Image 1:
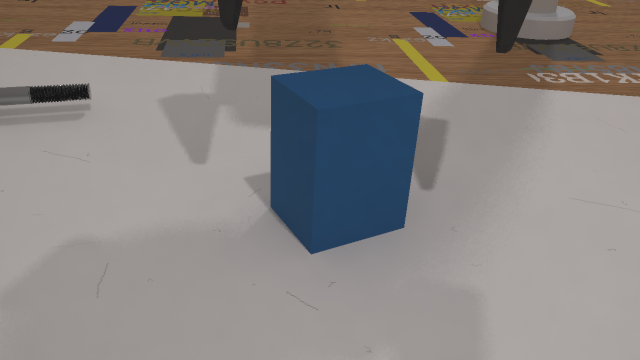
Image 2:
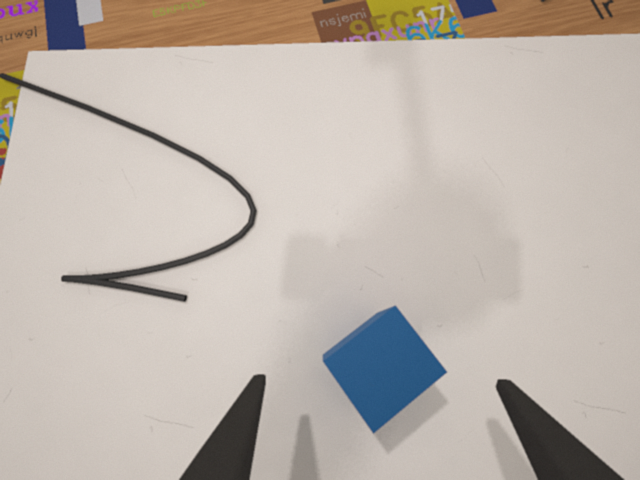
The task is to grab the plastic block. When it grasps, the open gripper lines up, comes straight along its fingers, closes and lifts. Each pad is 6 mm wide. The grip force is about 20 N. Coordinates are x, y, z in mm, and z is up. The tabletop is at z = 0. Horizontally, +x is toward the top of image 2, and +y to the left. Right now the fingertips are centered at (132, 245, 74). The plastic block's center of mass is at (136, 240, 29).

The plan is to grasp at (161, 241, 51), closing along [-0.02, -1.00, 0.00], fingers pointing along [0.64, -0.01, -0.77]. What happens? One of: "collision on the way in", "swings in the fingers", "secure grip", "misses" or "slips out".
slips out
